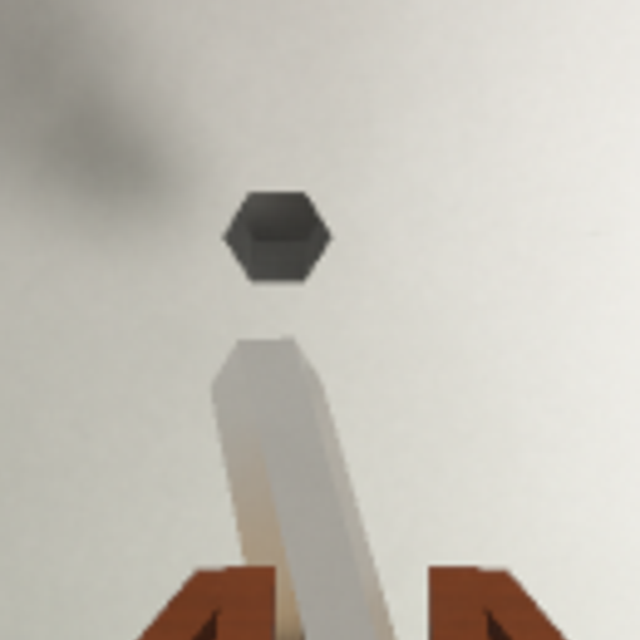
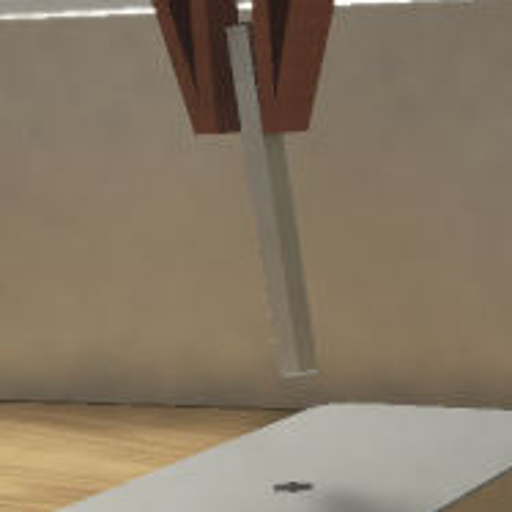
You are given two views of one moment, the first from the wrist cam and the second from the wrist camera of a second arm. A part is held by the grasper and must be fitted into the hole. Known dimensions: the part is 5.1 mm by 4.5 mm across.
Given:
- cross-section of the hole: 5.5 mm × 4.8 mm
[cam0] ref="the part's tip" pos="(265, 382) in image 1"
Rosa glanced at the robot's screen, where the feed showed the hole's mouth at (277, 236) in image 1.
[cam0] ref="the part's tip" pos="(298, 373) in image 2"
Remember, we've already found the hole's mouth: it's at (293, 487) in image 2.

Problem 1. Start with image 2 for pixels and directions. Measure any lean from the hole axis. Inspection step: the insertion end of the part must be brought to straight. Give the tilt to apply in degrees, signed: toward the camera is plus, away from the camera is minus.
-4°

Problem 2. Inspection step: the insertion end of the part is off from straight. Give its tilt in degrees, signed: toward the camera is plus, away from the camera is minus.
4°

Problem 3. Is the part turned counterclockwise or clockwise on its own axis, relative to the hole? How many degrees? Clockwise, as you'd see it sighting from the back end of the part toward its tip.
0°

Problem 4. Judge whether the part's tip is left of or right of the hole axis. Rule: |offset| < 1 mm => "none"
Right

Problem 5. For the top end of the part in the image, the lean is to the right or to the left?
left

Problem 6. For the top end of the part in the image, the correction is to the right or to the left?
right

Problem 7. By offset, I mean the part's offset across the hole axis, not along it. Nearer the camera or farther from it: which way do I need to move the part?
Nearer the camera.

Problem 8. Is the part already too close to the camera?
No
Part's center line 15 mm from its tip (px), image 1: (300, 526)
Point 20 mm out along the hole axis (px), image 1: (266, 392)
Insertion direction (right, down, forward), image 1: [0.00, -0.25, 0.97]
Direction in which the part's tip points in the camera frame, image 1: [-0.12, -0.26, 0.96]
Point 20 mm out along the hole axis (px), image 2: (284, 314)
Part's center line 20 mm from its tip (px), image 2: (271, 195)
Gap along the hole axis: 12.9 mm
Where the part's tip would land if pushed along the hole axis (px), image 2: (304, 483)
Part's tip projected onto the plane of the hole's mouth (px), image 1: (272, 282)

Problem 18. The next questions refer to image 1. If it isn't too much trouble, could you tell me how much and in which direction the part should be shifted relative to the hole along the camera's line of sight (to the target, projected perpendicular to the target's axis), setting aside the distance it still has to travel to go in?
2.4 mm toward the camera

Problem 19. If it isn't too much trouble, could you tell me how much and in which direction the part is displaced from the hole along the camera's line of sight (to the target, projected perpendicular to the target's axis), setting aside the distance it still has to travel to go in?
2.4 mm away from the camera
